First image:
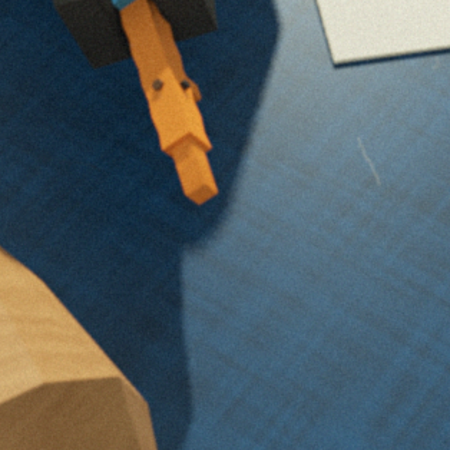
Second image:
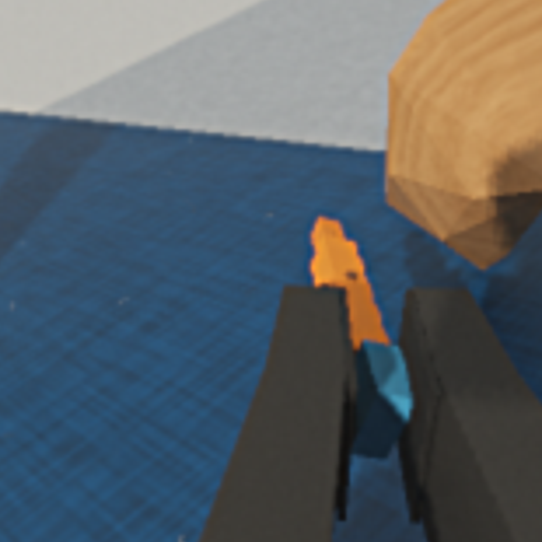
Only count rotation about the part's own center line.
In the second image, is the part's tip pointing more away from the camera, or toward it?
Away

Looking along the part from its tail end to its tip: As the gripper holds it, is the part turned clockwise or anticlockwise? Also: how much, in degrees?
Clockwise, 17°
